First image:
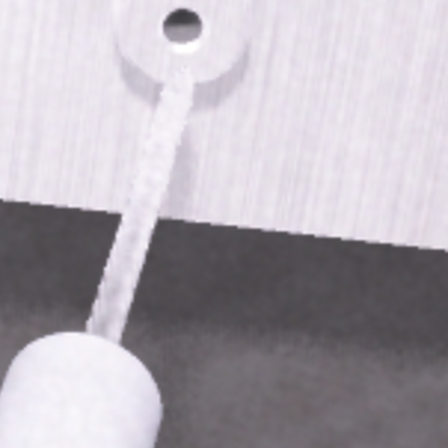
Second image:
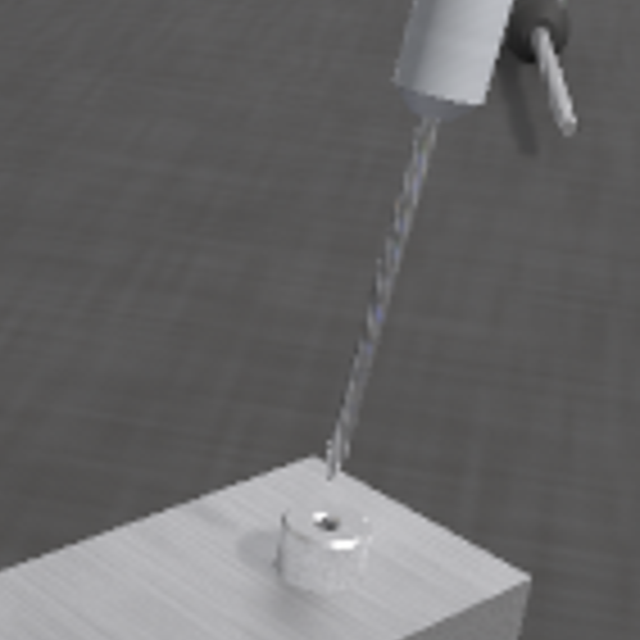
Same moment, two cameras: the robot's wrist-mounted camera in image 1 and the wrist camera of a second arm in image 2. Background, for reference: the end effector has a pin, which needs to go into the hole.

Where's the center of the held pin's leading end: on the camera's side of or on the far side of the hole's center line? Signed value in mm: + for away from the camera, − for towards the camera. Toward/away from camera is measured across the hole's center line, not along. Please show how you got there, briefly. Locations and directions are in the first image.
The first image: leading end at (186, 67), hole at (182, 29)
The second image: leading end at (328, 482), hole at (326, 521)
Let g be the gap along the axis, d the offset away from the first image's camera, and s the offset to the right in the first image
s ≈ -0.1 mm
In the first image it looks 2.3 mm out along the axis: 0.47 g + 0.88 d = 2.3
In the second image it looks 3.6 mm out along the axis: 0.88 g + 0.21 d - 0.43 s = 3.6
Solving: g = 3.9 mm, d = 0.5 mm
So: 0.5
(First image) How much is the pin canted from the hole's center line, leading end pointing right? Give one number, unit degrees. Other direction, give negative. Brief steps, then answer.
Leading end at (186, 67)
30 mm back along its center line: (100, 342)
If it were straight, that would be at (220, 354)
The difference has a component of 117.8 px left
At about 19.89 px/mm, that's 117.8 / 19.89 = 5.9 mm
Its back end leans asin(5.9 / 30) = 11° that way, so its leading end points right
So: 11
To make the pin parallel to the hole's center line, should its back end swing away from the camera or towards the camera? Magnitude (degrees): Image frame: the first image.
Away, 2°
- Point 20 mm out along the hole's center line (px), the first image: (203, 199)
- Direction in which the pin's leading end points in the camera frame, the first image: [0.27, -0.36, 0.89]
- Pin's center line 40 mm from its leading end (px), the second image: (454, 31)
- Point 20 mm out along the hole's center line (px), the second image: (357, 321)
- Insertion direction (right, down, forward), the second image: [-0.07, 0.80, 0.60]
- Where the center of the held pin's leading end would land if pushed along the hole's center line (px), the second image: (322, 519)
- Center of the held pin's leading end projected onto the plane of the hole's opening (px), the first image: (182, 36)
